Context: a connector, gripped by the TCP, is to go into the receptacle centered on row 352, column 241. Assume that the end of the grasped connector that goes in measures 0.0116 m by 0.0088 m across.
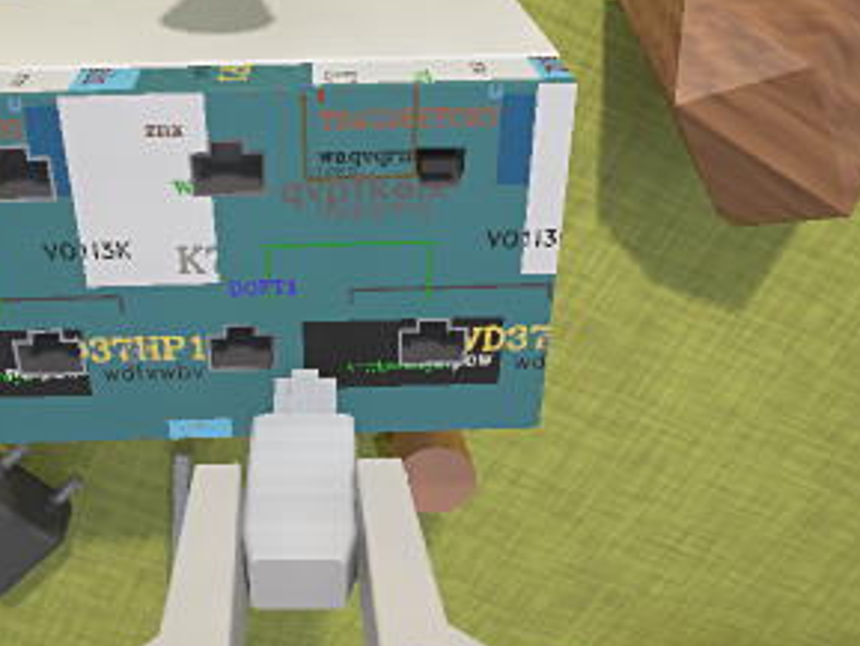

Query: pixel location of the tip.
(306, 391)

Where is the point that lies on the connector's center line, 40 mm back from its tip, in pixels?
(300, 540)

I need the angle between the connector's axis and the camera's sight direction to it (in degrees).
38°

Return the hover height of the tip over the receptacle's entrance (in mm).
1 mm

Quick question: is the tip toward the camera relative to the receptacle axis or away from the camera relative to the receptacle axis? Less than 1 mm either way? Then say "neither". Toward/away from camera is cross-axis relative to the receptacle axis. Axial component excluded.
Away

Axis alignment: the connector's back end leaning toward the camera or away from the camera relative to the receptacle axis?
Away
